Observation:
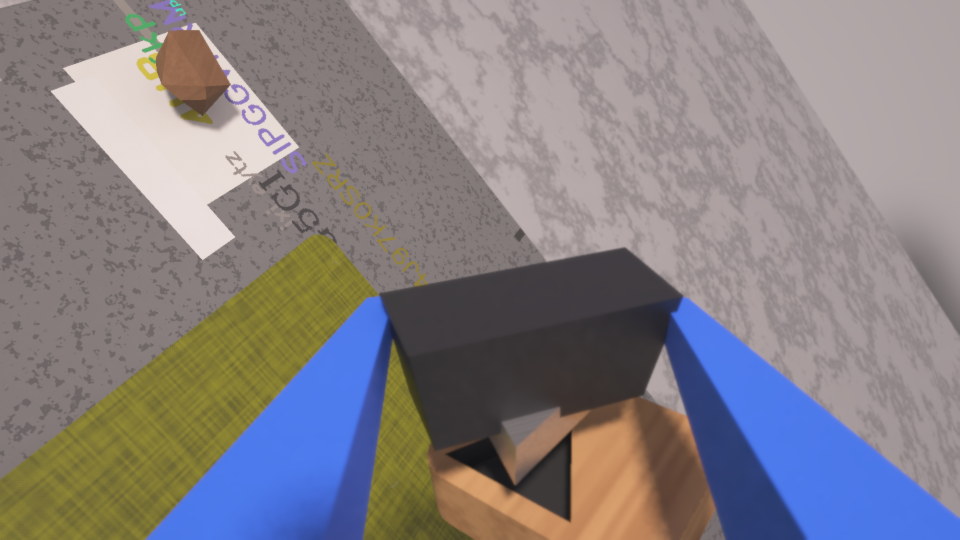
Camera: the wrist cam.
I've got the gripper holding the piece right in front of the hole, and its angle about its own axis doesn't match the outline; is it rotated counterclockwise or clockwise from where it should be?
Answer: It's rotated 32° clockwise from where it should be.

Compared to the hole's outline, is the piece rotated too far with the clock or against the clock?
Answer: with

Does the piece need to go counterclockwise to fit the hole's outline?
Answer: Yes

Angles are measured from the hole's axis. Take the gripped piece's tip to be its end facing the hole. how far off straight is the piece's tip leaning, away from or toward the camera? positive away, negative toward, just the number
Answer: -4°

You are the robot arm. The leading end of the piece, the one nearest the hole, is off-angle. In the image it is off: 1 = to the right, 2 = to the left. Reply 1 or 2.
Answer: 2
